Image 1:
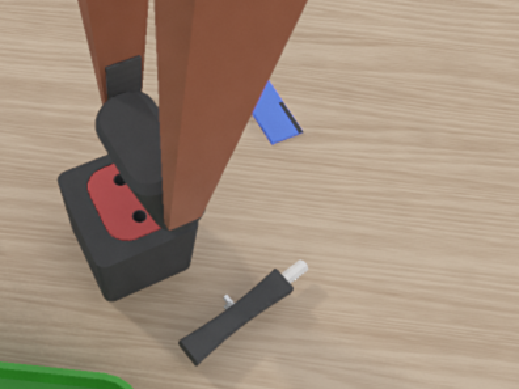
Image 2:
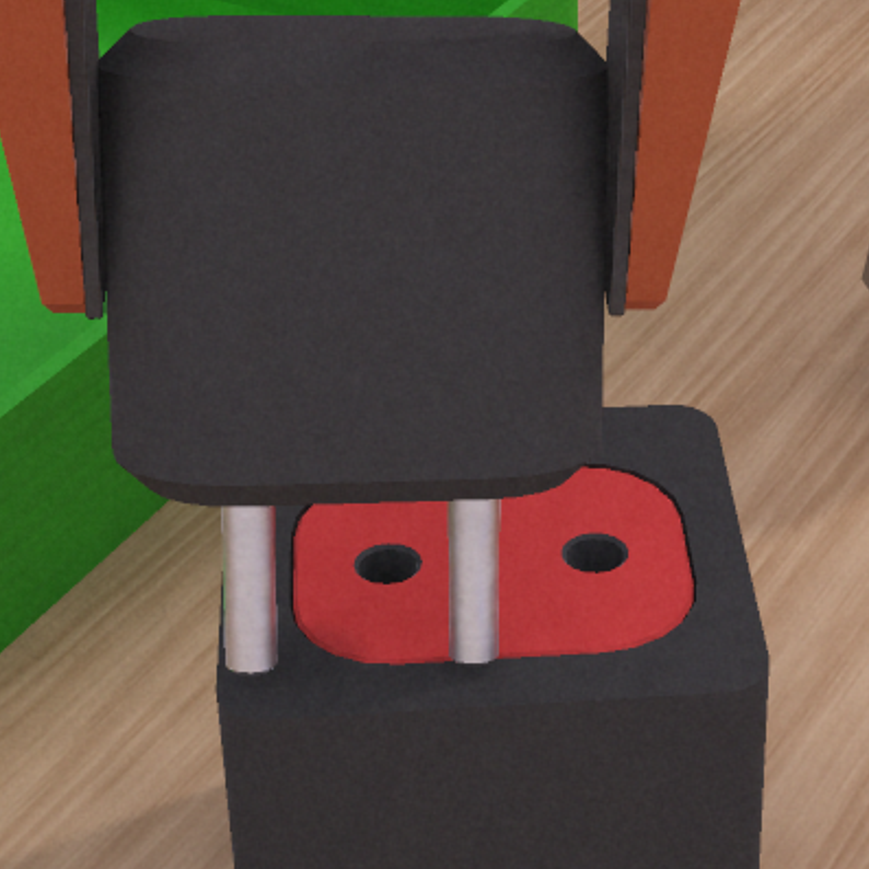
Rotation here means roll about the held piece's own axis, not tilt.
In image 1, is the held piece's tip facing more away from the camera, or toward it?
Away

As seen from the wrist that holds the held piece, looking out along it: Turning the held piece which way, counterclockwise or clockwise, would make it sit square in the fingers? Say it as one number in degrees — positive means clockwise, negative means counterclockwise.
1

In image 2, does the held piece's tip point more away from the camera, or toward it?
Away

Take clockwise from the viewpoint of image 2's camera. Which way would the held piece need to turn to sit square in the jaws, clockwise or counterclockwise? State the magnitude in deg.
Clockwise, 1°

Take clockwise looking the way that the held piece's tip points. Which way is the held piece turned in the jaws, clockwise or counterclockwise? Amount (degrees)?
Counterclockwise, 1°
